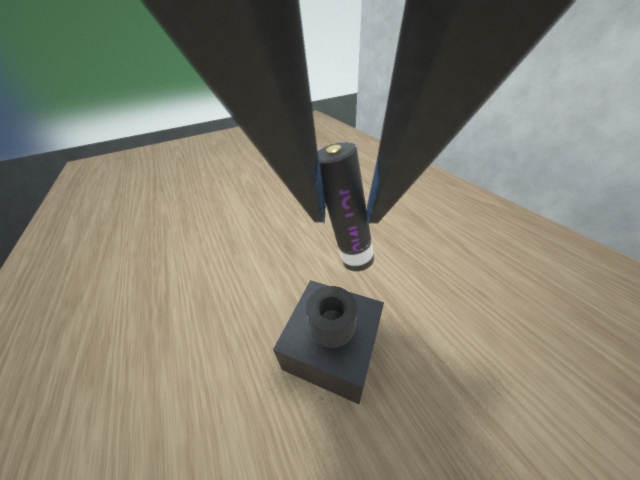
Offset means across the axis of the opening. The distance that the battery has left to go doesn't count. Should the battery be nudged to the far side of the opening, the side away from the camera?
No
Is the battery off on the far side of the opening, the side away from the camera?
Yes
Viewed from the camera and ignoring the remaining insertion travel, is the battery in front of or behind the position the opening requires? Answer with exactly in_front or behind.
behind
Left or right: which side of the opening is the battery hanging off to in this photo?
right
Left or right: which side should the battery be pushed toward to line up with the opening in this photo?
left
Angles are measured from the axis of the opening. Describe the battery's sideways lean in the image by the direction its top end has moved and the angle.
Left, 12°
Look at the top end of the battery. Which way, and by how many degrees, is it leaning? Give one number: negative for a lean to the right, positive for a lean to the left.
+12°
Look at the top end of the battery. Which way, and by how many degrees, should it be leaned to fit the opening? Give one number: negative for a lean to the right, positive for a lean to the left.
-12°
